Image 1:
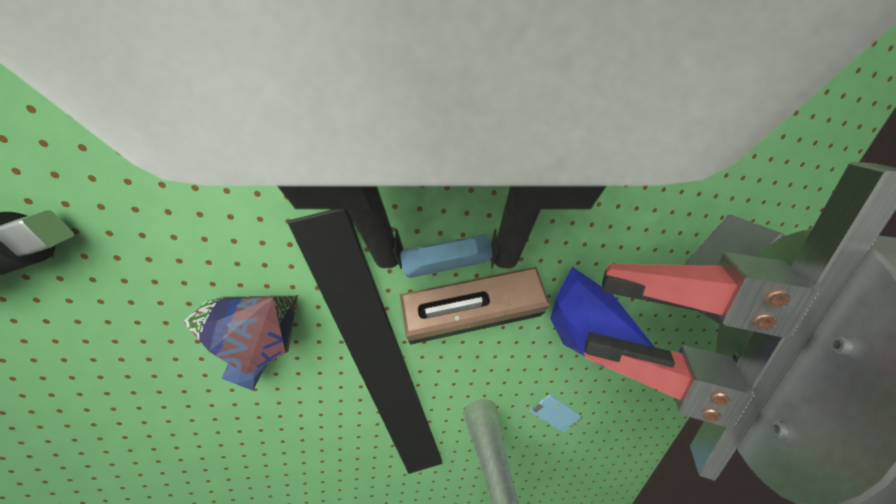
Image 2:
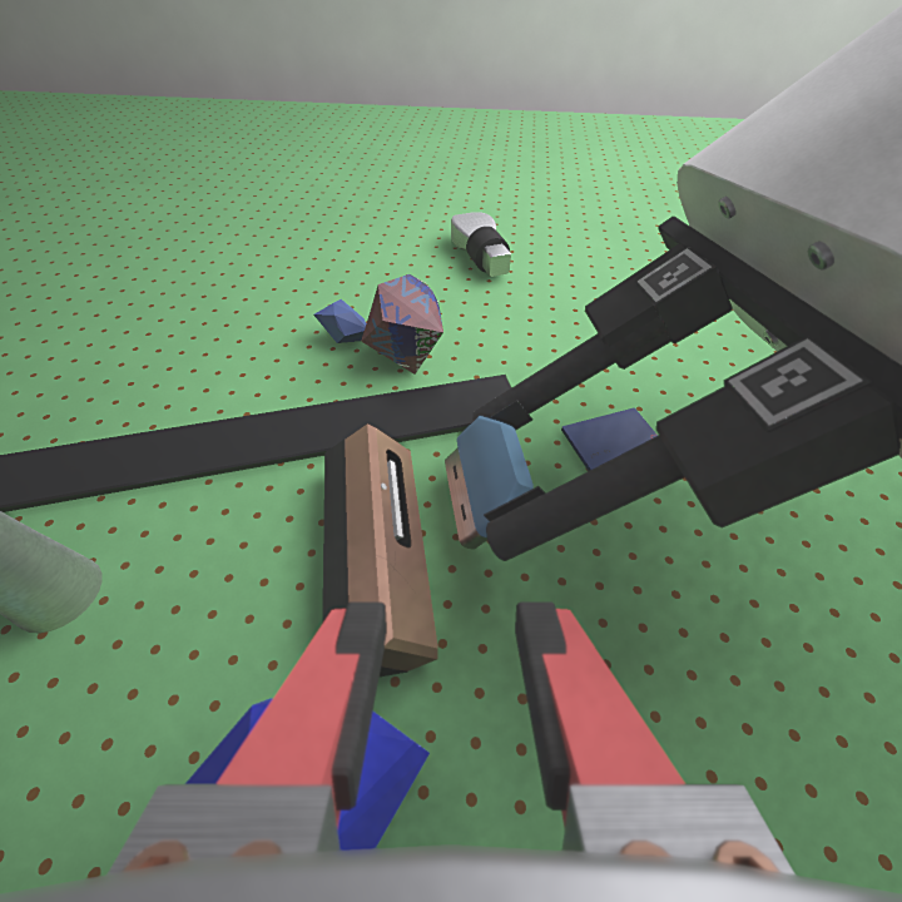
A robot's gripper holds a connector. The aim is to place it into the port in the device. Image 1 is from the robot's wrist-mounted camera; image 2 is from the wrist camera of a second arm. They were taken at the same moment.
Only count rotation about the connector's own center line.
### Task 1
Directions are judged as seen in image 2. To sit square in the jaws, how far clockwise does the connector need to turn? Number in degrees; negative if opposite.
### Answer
12.1
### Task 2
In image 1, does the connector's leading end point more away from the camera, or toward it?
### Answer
away
